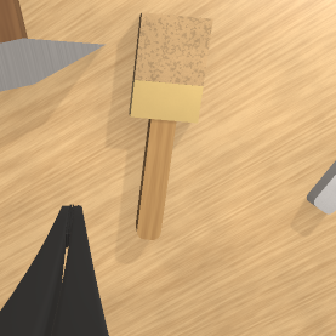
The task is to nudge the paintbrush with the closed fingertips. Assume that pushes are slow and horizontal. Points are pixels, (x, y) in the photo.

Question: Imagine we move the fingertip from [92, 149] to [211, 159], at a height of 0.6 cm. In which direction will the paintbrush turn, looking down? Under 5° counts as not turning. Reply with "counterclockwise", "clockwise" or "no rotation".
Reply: counterclockwise

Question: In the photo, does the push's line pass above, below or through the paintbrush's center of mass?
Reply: Below it

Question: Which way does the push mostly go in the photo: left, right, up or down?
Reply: right
